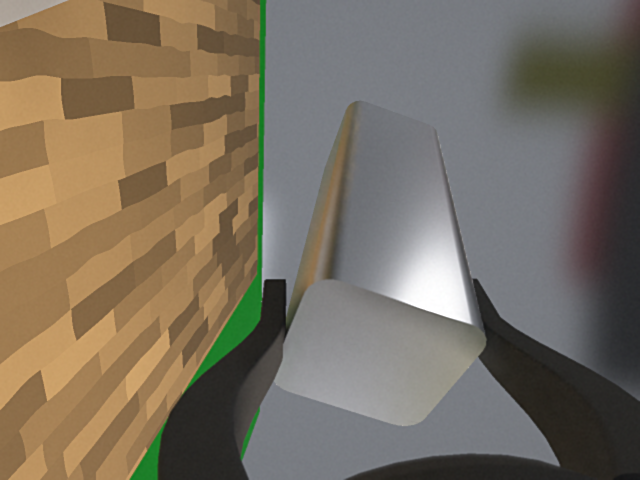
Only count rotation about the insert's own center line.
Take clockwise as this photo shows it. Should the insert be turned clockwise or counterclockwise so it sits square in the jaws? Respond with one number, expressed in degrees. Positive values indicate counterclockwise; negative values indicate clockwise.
16
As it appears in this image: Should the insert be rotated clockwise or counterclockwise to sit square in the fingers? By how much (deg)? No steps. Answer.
Counterclockwise, 16 deg
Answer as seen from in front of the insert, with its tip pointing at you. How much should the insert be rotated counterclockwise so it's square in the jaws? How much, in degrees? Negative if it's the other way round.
-16
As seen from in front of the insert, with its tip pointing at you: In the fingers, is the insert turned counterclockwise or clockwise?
Counterclockwise
